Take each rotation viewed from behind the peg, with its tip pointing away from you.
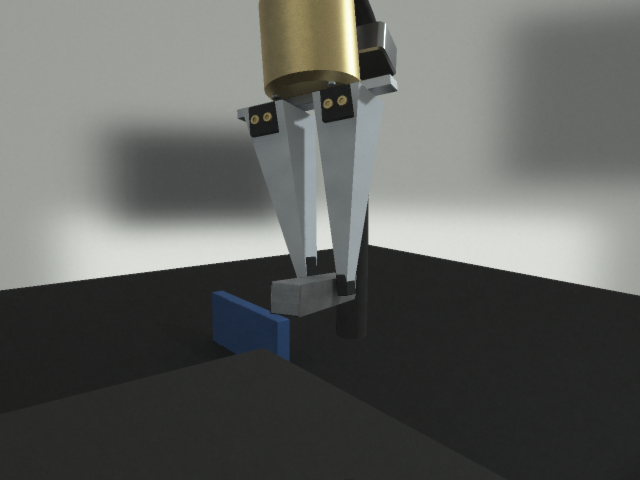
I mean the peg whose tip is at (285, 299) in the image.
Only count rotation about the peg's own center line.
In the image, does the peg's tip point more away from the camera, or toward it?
Toward
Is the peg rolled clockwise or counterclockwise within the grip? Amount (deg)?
9° counterclockwise
